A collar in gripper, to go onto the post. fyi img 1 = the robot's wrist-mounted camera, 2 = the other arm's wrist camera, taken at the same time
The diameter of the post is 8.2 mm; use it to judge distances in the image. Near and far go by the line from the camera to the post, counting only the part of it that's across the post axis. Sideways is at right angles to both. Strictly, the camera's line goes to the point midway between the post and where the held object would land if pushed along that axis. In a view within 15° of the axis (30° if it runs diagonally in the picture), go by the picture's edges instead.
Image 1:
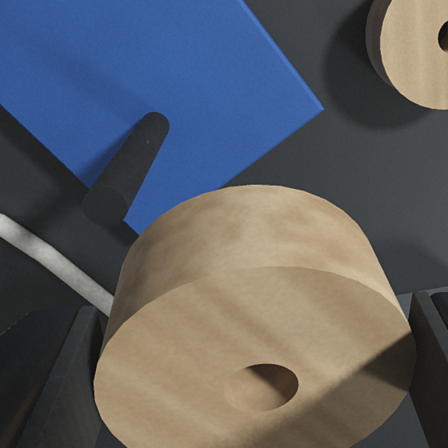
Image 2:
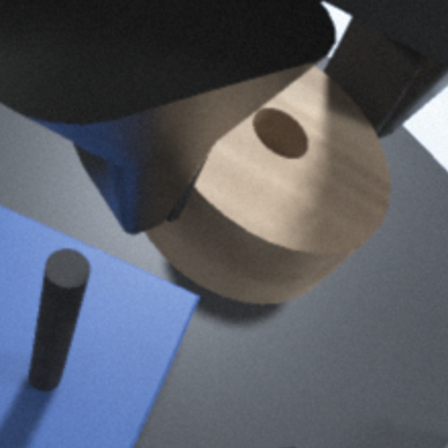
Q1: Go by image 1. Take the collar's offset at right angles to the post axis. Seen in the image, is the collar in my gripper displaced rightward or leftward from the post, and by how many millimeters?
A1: Rightward, 27.7 mm

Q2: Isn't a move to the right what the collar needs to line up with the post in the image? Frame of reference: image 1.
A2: No

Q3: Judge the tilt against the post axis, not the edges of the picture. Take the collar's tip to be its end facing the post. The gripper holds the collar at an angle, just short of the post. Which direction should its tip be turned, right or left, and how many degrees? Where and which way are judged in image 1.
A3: Right, 5.6 degrees

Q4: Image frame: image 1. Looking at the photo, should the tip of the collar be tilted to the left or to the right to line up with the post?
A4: To the right.

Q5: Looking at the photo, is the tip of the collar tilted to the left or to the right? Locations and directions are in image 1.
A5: To the left.

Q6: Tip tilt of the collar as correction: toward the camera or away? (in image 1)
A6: As correction, the tip should be tilted 5.2° away from the camera.

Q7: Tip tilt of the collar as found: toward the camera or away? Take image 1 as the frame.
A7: As found, the tip is tilted 5.2° toward the camera.
